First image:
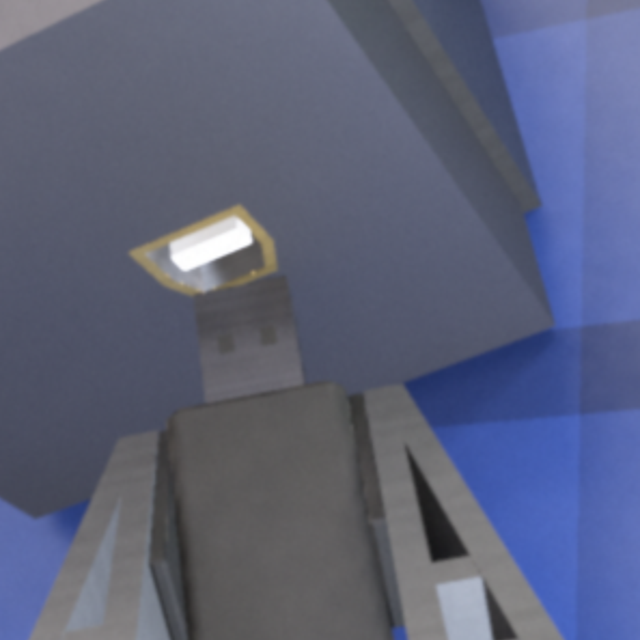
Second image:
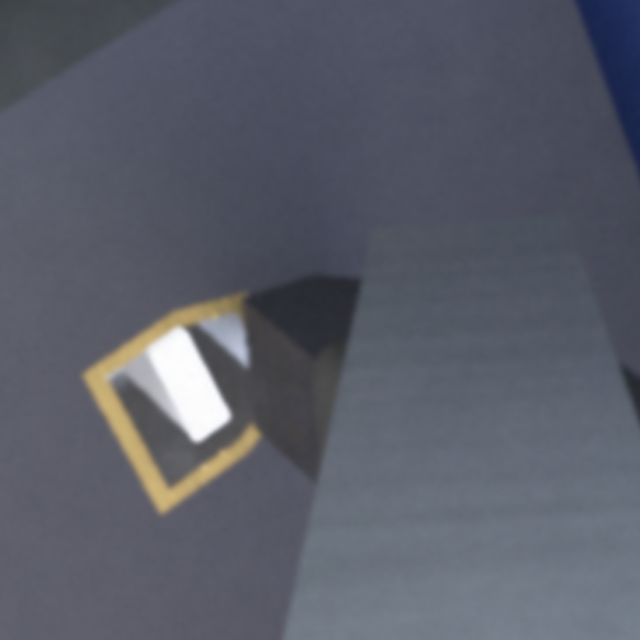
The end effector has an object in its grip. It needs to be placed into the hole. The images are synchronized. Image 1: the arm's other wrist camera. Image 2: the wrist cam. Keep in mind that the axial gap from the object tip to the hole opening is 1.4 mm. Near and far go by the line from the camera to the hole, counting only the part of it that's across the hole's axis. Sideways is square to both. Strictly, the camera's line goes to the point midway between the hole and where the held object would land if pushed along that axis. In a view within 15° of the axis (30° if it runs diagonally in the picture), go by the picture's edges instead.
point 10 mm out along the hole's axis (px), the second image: (285, 473)
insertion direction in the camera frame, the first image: [-0.13, -0.80, 0.58]
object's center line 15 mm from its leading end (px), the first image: (268, 460)
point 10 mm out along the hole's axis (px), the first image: (225, 358)
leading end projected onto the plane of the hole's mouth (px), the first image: (244, 293)
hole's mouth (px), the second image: (197, 392)
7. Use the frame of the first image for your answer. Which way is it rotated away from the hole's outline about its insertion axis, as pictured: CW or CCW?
CW
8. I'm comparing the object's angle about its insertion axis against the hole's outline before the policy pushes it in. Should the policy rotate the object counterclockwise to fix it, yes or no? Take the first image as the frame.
Yes.
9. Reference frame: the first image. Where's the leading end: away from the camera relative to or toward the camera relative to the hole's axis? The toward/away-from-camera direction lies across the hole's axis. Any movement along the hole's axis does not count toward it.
away
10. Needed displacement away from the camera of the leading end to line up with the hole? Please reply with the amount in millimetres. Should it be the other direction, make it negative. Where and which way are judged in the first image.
-6
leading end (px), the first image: (246, 306)
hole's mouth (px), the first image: (212, 257)
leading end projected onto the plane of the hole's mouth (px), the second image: (292, 331)
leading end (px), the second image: (305, 341)
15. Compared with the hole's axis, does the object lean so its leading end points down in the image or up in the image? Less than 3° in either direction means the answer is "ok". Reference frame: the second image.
ok
